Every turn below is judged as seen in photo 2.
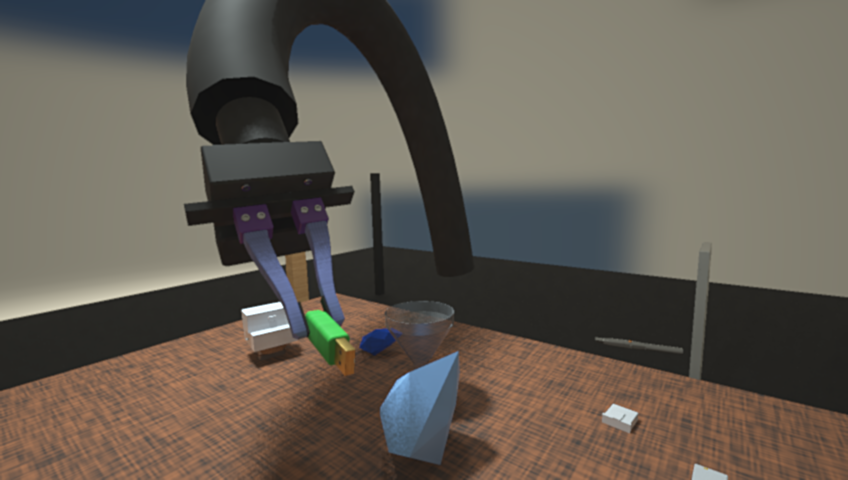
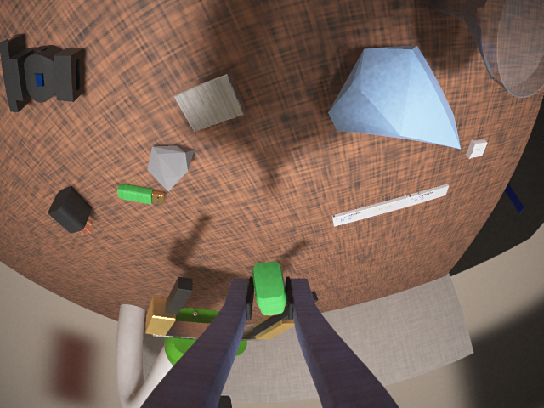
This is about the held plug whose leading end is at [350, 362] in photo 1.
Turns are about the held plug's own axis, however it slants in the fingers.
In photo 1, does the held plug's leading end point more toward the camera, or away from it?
toward

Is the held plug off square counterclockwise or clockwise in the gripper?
counterclockwise

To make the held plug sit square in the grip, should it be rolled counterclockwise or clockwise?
clockwise
